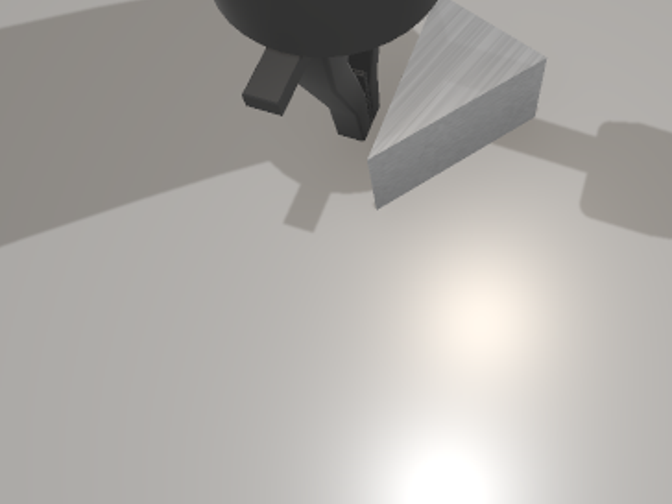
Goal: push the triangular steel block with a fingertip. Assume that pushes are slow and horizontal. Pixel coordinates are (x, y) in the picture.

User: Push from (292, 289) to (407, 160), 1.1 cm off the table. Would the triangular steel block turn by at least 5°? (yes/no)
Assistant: no
